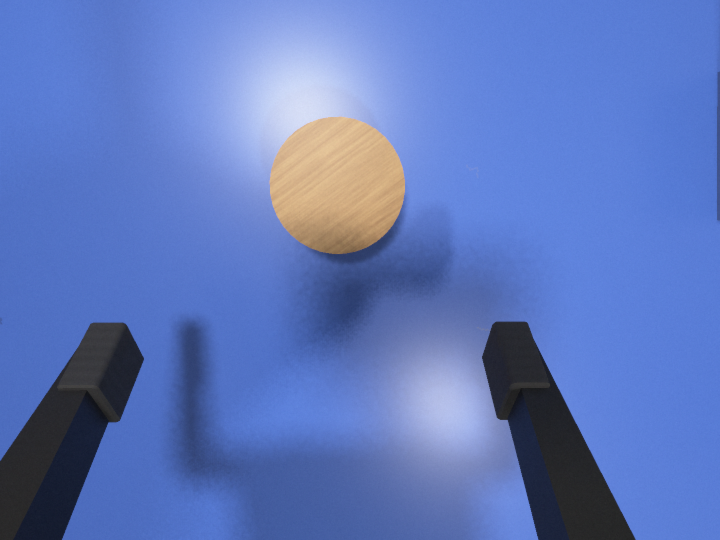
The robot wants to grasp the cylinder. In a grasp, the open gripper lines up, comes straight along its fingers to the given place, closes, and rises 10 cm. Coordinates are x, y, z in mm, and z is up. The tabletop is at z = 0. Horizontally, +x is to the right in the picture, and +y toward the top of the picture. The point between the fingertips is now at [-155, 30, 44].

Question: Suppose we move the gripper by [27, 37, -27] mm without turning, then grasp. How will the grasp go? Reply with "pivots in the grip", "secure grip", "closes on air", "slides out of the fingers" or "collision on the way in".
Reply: secure grip

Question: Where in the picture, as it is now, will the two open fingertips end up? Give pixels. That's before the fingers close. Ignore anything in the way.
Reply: [257, 195] and [553, 195]

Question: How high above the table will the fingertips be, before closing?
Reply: 18 mm

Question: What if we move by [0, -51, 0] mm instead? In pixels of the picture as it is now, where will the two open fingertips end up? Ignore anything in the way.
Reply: [149, 521] and [479, 518]

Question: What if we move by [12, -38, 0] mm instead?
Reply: [193, 479] and [526, 476]

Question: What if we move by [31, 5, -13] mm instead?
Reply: [266, 308] and [582, 308]

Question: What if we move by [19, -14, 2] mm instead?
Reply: [211, 394] and [558, 392]

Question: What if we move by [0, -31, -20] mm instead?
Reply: [173, 419] and [464, 418]

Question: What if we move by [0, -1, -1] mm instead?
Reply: [139, 342] and [484, 341]

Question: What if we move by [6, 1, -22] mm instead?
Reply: [191, 316] and [486, 315]
